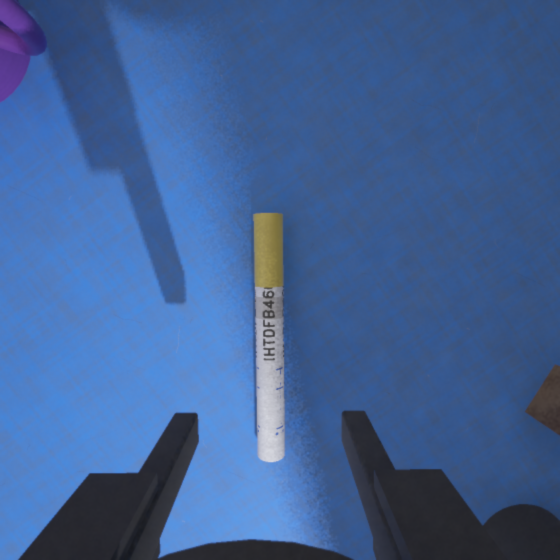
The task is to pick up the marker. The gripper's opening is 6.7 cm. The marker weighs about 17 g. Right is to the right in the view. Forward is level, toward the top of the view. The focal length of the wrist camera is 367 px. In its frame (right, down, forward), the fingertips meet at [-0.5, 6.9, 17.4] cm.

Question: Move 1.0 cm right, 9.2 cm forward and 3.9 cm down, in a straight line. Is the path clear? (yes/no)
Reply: yes
